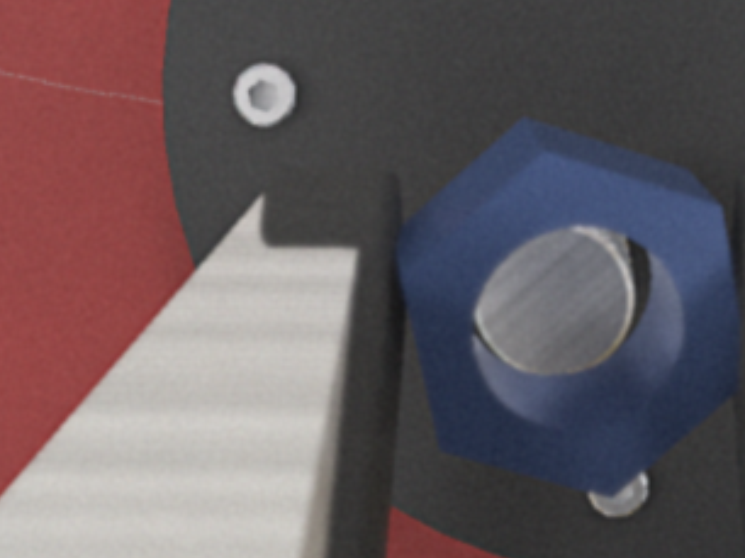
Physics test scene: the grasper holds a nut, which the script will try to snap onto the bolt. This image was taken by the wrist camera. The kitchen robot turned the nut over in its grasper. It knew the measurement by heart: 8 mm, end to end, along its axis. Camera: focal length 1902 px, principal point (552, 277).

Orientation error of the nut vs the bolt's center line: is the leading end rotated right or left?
left

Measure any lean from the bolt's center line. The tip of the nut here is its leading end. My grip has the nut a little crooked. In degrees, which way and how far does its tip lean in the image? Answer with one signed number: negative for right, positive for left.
8.2°

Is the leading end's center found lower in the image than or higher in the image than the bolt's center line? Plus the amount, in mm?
higher, 3.6 mm

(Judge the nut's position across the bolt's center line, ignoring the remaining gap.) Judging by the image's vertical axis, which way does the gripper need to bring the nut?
Down

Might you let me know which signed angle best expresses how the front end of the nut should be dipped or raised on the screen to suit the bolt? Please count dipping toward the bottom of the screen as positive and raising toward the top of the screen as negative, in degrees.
+4.9°

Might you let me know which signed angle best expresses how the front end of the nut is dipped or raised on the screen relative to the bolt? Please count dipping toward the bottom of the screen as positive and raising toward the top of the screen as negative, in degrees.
-4.9°

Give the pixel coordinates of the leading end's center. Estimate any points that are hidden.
(555, 281)

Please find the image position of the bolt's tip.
(553, 300)

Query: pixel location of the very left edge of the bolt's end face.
(474, 300)

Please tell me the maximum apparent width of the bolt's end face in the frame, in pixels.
159 px

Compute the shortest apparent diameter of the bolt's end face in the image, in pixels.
154 px

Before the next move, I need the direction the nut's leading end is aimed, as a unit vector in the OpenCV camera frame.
[-0.13, -0.28, 0.95]

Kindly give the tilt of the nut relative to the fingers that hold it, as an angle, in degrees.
31.9°

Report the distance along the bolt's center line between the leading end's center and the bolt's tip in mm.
Can't tell exactly when looking along the axis: probably 3 to 16 mm. A look from the side would help.

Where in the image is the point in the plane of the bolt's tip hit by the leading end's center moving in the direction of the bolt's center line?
(557, 241)

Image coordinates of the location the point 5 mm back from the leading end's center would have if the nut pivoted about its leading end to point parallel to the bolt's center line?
(555, 301)
